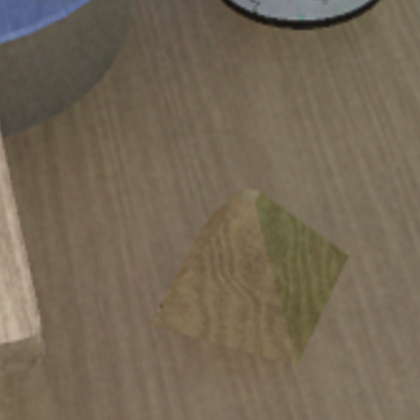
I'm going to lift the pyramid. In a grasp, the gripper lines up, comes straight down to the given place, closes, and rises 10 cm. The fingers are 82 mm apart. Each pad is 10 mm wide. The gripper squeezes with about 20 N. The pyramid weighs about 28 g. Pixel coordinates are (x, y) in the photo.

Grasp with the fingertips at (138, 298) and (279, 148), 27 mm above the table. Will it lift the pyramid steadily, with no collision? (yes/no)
no
